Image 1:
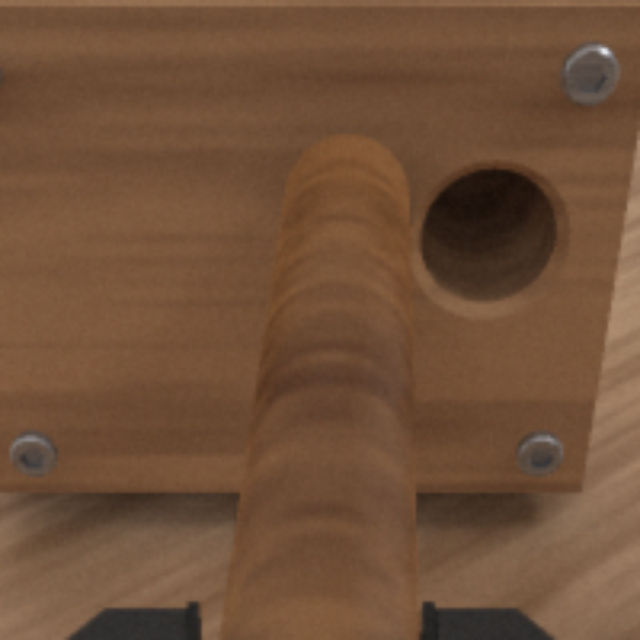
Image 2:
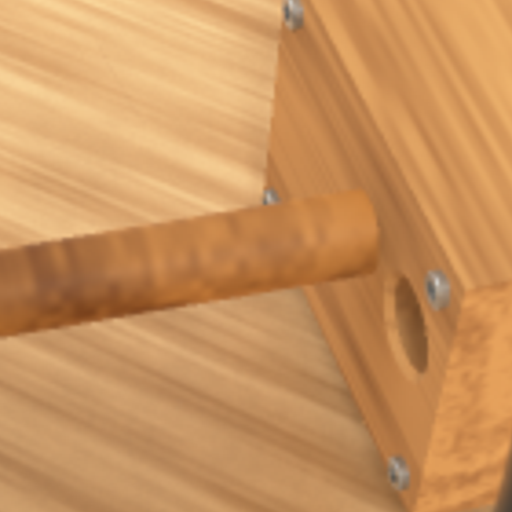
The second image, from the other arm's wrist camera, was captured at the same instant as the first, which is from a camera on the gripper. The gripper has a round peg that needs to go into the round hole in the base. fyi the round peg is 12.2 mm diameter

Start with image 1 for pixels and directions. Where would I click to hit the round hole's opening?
[489, 242]
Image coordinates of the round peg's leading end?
[347, 199]
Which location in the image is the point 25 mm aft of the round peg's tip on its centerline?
[339, 315]
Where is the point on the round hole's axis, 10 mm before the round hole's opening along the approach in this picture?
[498, 288]
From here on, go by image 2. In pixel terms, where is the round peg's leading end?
[364, 231]
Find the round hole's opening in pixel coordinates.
[405, 326]
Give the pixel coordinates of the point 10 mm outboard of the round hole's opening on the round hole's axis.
[336, 341]
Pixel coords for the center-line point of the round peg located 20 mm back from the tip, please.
[227, 255]
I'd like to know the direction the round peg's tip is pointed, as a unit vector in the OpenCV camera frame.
[0.98, -0.18, 0.10]
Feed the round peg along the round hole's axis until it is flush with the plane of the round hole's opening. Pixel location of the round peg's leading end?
[372, 230]
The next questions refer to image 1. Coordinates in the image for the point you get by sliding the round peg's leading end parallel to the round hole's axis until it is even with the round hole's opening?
[346, 194]
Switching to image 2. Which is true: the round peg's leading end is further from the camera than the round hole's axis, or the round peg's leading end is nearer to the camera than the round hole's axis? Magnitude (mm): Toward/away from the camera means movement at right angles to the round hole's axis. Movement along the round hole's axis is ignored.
5 mm further
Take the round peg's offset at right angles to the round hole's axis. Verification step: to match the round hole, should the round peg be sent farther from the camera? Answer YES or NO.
NO
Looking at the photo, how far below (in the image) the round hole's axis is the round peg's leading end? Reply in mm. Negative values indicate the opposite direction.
-14
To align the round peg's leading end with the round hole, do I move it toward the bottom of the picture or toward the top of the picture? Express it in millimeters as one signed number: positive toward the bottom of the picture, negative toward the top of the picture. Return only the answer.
14
